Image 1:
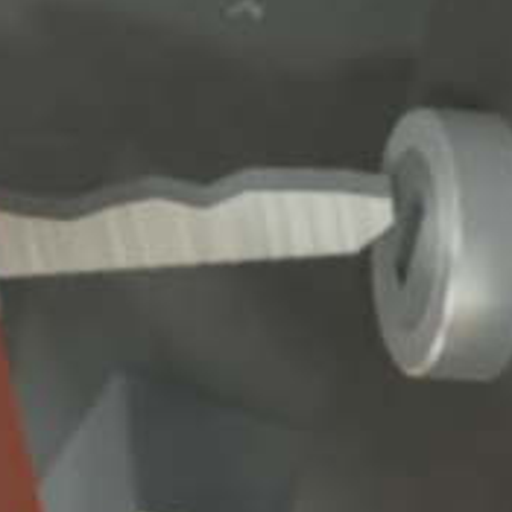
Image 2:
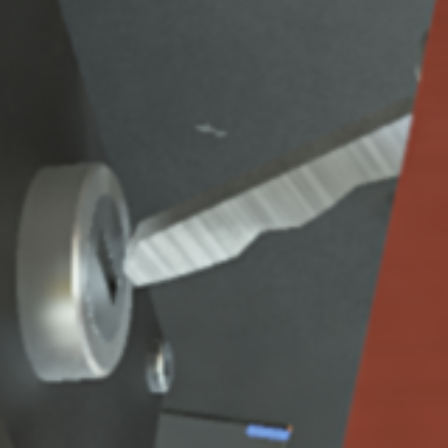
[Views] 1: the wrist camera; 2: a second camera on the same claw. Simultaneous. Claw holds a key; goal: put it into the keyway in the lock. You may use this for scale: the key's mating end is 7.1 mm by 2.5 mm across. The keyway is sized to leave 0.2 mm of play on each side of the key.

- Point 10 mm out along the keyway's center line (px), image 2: (215, 258)
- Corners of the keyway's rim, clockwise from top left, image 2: (100, 227), (118, 281), (113, 307), (95, 252)
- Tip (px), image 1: (390, 199)
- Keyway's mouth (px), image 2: (106, 267)

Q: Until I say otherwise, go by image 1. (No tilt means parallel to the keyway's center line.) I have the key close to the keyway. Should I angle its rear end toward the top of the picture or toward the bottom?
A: Top

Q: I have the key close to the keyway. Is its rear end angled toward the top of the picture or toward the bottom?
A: Bottom
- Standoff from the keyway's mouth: 2 mm
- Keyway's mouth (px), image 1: (409, 239)
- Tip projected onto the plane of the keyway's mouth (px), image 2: (114, 270)
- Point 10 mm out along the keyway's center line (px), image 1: (269, 228)
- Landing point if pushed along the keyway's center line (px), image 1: (412, 201)
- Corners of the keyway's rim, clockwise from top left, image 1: (417, 185), (426, 211), (402, 292), (393, 265)
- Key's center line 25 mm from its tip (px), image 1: (44, 225)
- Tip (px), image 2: (131, 268)

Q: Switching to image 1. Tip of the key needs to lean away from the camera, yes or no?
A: Yes

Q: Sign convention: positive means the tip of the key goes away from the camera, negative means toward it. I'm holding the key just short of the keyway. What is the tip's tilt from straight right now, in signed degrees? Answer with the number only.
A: -19

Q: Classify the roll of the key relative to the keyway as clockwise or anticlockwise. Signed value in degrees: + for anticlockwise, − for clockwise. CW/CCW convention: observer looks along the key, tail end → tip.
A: -2

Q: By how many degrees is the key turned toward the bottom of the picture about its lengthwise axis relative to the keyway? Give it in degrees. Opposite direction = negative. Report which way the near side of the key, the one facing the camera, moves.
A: 2

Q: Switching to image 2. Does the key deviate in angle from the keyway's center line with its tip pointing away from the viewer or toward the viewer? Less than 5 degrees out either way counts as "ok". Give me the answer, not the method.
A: Away

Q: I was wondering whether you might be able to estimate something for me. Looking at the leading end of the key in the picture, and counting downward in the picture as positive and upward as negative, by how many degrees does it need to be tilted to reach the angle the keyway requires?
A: -19°

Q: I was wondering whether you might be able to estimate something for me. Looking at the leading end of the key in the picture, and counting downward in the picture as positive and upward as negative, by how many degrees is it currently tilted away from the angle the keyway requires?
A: +19°
